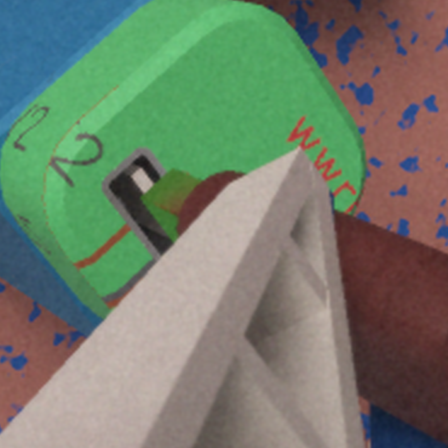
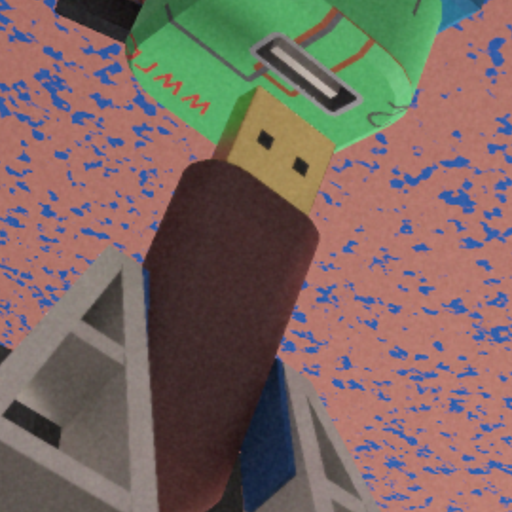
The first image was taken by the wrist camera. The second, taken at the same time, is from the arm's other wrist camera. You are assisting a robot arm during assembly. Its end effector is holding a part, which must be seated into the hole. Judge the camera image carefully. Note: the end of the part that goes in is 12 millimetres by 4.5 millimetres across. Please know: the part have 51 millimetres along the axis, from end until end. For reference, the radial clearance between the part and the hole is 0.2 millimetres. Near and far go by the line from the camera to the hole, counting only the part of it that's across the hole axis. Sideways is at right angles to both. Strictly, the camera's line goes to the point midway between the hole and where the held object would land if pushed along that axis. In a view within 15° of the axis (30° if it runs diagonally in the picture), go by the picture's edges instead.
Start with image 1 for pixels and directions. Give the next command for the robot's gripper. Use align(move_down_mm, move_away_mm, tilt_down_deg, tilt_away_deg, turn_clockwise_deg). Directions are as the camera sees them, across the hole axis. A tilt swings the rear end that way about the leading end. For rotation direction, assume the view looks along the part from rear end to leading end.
align(0.2, 0.0, 0, 0, 0)
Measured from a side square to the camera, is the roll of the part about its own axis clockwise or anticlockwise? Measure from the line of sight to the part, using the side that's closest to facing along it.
clockwise
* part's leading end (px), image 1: x=189, y=227
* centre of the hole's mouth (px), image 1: x=159, y=214
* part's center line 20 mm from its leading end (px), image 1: x=287, y=274
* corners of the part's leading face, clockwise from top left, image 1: x=138, y=197, x=172, y=166, x=238, y=256, x=205, y=286
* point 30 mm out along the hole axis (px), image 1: x=304, y=284
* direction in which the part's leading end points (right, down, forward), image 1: [-0.49, -0.26, 0.83]
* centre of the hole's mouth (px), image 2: x=306, y=74
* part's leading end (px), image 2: x=287, y=120
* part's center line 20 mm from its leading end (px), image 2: x=228, y=262
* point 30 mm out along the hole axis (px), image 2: x=219, y=286
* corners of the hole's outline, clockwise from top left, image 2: x=254, y=51, x=279, y=35, x=358, y=98, x=332, y=112
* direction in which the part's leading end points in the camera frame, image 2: [0.36, -0.85, 0.39]
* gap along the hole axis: 6.8 mm
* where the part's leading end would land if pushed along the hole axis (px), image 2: x=305, y=75
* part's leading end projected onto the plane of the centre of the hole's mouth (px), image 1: x=160, y=213
